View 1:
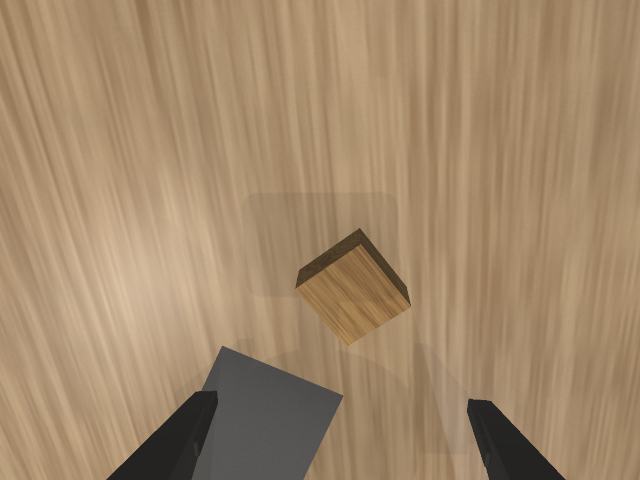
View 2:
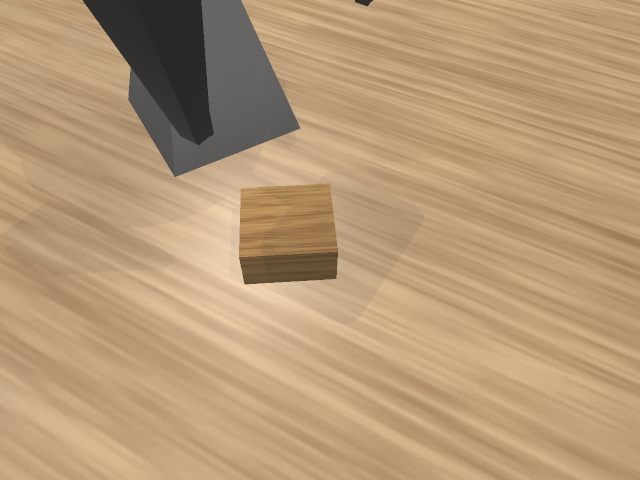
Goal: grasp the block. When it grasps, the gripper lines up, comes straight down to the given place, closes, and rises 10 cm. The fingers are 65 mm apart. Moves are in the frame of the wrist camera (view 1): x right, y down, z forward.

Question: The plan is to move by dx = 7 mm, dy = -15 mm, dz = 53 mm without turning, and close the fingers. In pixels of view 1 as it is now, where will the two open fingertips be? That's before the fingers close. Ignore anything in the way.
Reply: (265, 310) and (441, 314)

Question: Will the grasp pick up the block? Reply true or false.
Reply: false
